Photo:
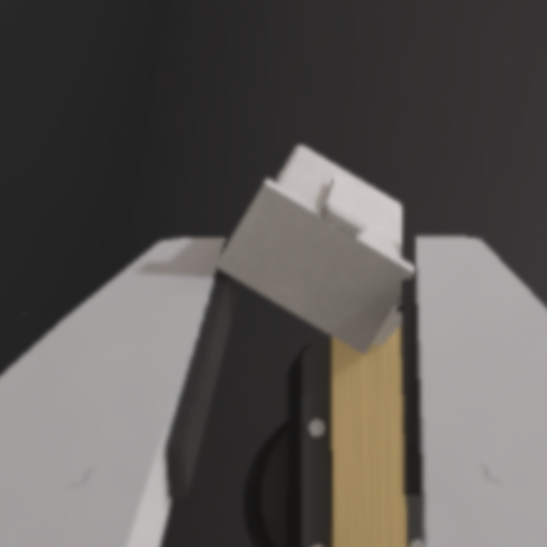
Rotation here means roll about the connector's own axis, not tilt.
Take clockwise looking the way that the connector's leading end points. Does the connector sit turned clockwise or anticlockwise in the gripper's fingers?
clockwise
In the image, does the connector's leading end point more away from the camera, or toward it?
away
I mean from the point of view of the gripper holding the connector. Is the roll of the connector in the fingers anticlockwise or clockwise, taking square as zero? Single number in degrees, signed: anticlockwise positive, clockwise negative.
-31
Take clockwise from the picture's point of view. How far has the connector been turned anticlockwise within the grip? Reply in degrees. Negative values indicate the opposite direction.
-31
